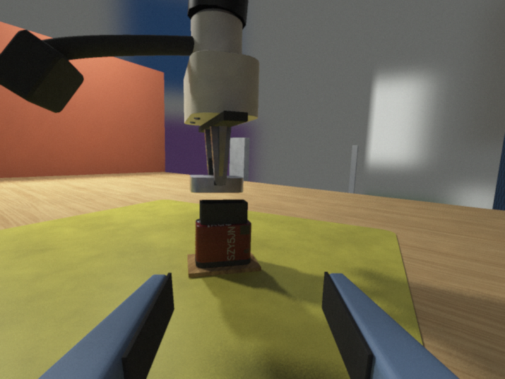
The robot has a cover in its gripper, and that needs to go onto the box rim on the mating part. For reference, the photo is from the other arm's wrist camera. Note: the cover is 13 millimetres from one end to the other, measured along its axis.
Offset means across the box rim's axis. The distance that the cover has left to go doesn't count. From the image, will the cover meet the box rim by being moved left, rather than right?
No
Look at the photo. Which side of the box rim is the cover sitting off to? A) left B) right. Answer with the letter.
A
